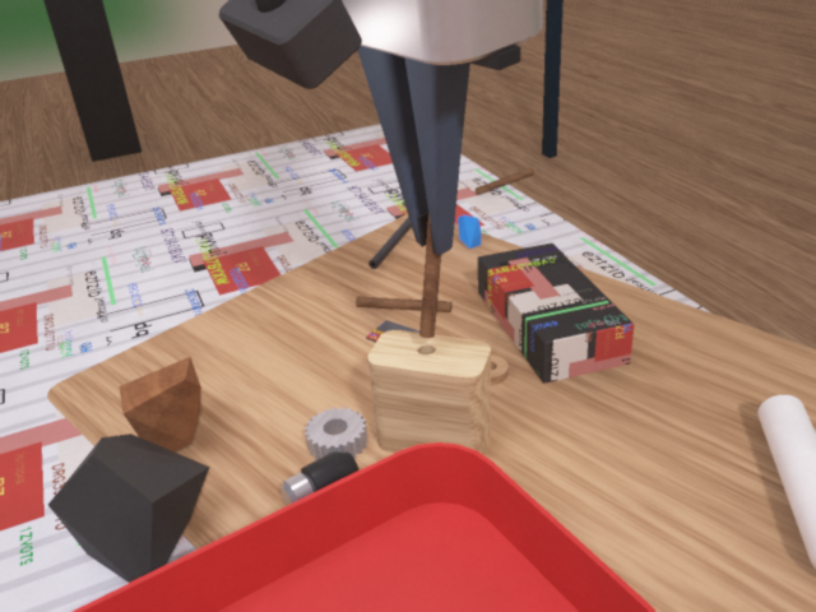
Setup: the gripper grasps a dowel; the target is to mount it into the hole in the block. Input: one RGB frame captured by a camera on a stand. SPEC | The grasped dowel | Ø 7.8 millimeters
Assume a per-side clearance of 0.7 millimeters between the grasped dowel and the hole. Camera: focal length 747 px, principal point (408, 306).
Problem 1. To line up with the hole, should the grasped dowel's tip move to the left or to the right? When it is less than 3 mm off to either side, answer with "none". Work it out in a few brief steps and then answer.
Tip at (427, 334), hole at (426, 349)
Gap along the axis ≈ 11.4 mm
Pushed straight in, it lands at (428, 353)
Its miss has a component of 1.7 px to the right
Scale that way ≈ 1.92 px/mm
Offset = 1.7 / 1.92 = 0.9 mm
Answer: none
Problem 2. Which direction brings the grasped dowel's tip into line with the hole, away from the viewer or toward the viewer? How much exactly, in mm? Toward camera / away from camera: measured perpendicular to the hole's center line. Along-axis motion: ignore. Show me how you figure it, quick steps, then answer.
Tip at (427, 334), hole at (426, 349)
Gap along the axis ≈ 11.4 mm
Pushed straight in, it lands at (428, 353)
Its miss has a component of 4.1 px toward the viewer
Scale that way ≈ 1.1 px/mm
Offset = 4.1 / 1.1 = 3.7 mm
Answer: 3.7 mm away
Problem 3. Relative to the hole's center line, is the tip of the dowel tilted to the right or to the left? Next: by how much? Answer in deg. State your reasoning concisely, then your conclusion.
Tip at (427, 334)
30 mm back along its center line: (431, 280)
If it were straight, that would be at (423, 284)
The difference has a component of 7.9 px to the right
At about 2.03 px/mm, that's 7.9 / 2.03 = 3.9 mm
Its tail end leans asin(3.9 / 30) = 7° that way, so its tip points to the left
Answer: 7° left
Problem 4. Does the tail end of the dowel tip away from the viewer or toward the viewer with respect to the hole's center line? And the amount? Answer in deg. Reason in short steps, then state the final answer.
If it were straight, the dowel would be seen about 56° from end-on
It's seen about 65° from end-on
Its tail end leans 65 - 56 = 9° away from the viewer, so its tip points toward the viewer
Answer: 9° away
